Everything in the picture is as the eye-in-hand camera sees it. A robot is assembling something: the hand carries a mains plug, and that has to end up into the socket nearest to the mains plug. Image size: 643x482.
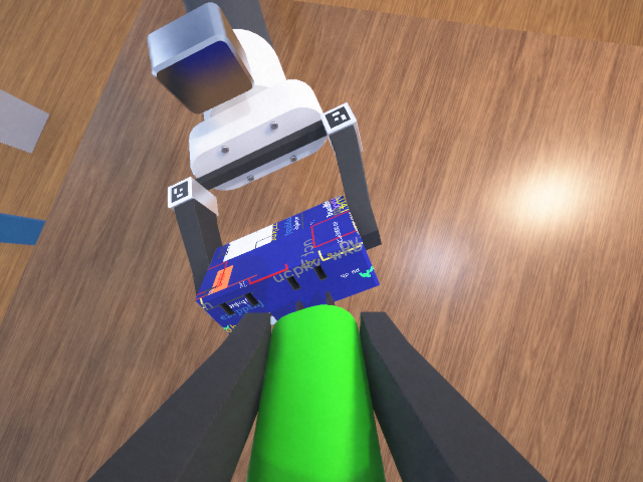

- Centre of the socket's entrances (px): (307, 278)
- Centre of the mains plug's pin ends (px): (315, 300)
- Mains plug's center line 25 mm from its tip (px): (315, 356)
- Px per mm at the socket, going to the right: 2.3
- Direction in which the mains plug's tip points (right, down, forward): [-0.02, -0.50, 0.86]
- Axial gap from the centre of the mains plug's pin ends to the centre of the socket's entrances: 10 mm
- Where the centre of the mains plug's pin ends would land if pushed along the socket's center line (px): (313, 283)
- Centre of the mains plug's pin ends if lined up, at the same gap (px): (308, 295)
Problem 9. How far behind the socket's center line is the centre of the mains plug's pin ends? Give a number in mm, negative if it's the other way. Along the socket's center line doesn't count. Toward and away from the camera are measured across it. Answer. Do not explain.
4
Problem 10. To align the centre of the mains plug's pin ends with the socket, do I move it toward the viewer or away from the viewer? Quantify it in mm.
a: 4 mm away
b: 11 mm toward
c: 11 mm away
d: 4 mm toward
d
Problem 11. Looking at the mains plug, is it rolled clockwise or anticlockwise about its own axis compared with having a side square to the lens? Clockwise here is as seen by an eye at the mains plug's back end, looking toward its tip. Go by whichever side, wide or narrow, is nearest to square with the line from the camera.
Anticlockwise
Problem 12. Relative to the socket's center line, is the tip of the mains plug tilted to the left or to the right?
Right
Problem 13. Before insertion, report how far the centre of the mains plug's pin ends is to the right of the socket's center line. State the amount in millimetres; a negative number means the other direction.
3
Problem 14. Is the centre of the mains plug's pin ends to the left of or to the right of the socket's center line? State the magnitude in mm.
3 mm right
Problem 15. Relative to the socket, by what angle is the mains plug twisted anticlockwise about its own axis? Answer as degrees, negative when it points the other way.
-0.1
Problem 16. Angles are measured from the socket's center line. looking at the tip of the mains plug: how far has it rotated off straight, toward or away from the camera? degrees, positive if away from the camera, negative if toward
+2.4°
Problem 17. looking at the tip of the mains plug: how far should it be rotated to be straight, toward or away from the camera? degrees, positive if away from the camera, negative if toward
-2.4°
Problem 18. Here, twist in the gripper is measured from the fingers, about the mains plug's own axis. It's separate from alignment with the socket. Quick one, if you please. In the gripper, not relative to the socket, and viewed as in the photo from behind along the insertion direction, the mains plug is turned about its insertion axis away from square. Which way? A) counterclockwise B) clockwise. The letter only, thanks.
A
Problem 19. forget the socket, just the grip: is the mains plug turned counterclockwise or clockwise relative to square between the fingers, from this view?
counterclockwise
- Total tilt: 5.0°
